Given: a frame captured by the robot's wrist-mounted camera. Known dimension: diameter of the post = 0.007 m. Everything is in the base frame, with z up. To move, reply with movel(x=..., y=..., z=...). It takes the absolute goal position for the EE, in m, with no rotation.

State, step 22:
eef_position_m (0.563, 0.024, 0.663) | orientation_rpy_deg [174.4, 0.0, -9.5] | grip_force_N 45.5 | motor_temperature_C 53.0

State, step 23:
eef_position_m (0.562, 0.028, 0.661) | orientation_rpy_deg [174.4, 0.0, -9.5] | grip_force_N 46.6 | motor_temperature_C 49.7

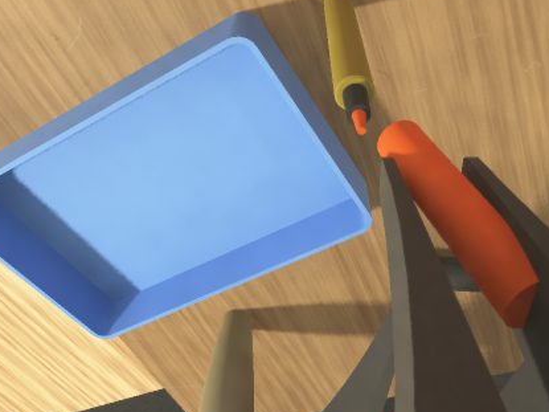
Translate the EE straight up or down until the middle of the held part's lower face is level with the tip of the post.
movel(x=0.562, y=0.028, z=0.657)
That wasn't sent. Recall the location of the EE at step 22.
(0.563, 0.024, 0.663)
